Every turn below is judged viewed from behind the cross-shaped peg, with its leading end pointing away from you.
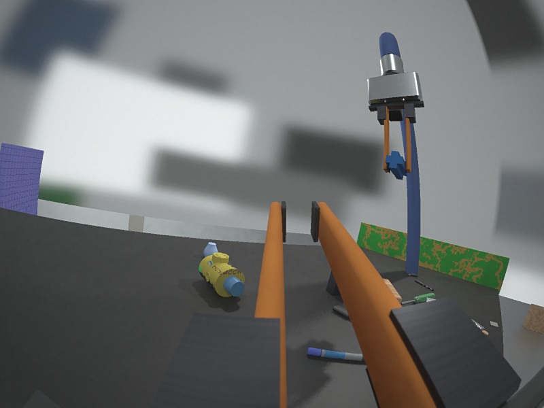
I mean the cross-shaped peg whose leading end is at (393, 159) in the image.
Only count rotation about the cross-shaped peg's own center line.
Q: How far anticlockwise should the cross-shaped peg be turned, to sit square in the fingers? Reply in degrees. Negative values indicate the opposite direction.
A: -6
